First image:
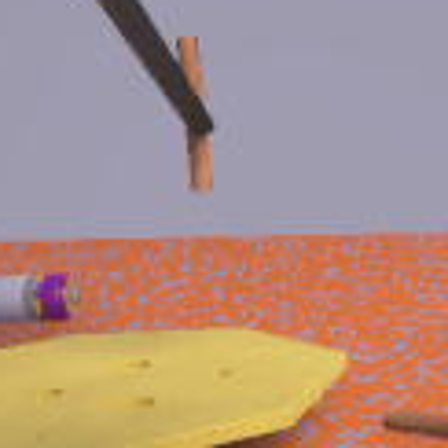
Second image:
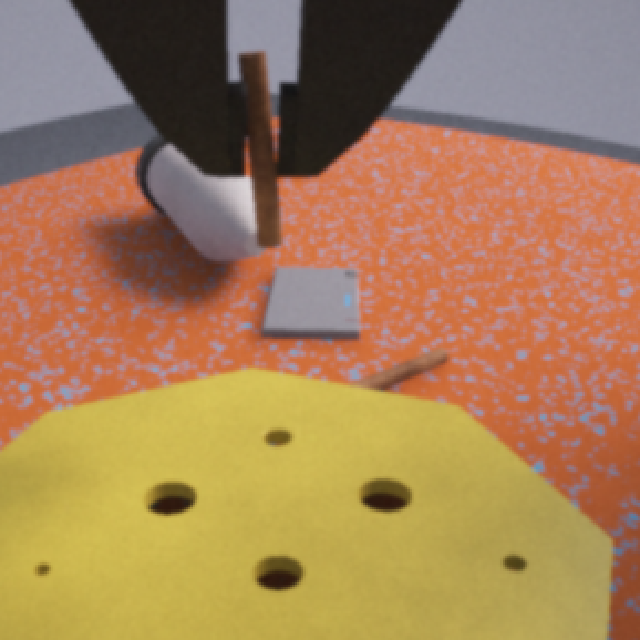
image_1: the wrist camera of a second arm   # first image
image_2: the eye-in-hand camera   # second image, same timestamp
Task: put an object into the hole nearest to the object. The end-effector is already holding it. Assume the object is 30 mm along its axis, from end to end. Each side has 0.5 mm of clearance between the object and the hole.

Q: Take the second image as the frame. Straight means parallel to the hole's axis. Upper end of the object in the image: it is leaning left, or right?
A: left
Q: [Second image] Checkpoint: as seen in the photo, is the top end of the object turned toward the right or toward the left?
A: left
